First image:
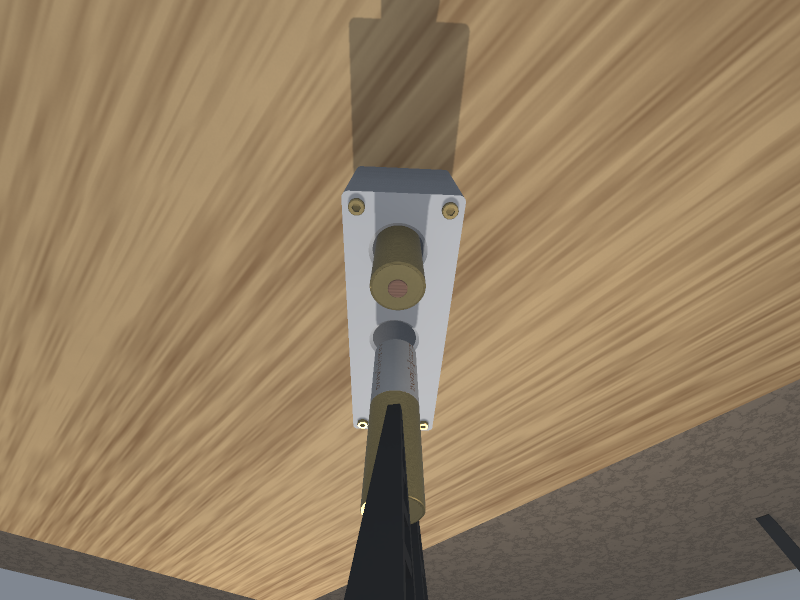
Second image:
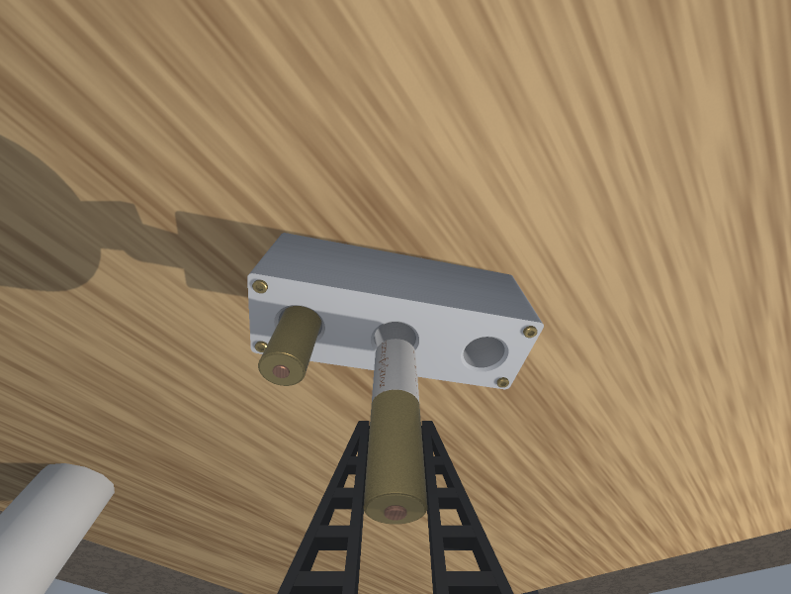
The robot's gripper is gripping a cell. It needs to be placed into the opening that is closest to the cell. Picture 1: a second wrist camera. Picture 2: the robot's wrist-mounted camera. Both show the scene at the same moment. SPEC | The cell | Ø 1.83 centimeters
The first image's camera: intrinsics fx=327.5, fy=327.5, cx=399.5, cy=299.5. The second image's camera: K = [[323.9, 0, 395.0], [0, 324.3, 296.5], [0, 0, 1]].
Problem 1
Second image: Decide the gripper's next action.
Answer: It's lined up and straight, so guide it straight in.
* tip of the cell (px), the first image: (395, 354)
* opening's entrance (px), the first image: (394, 340)
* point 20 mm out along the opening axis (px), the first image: (393, 370)
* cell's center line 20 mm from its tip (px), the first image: (394, 388)
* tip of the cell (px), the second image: (395, 353)
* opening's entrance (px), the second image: (395, 340)
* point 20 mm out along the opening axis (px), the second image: (395, 371)
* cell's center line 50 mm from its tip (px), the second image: (395, 459)
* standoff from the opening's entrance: 9.9 mm
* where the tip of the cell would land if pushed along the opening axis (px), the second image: (395, 339)
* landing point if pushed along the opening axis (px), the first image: (395, 340)
